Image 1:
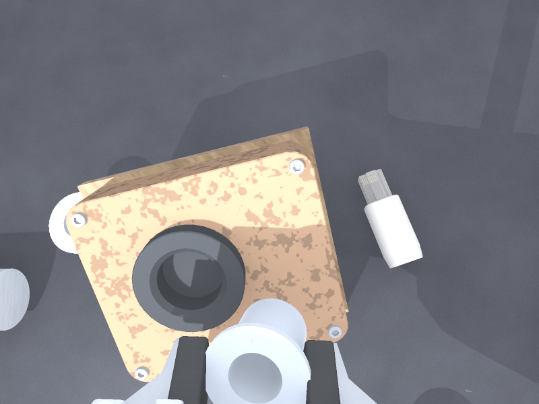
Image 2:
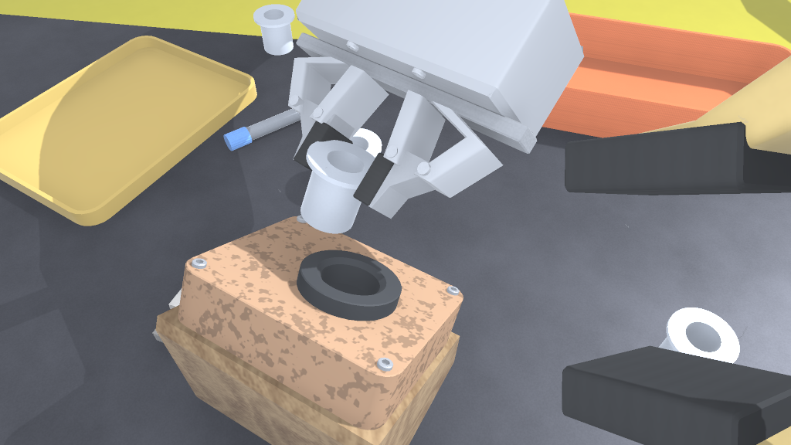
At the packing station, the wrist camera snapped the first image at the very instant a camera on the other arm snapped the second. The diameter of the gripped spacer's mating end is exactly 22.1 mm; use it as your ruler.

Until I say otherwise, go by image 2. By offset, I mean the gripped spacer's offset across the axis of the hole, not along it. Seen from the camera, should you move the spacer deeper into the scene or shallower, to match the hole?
Shallower
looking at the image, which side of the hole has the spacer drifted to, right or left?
left
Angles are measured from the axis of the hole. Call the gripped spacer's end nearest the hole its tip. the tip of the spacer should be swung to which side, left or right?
right
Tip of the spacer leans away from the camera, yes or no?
Yes
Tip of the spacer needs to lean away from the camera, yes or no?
No
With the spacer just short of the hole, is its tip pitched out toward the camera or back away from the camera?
Back away from the camera
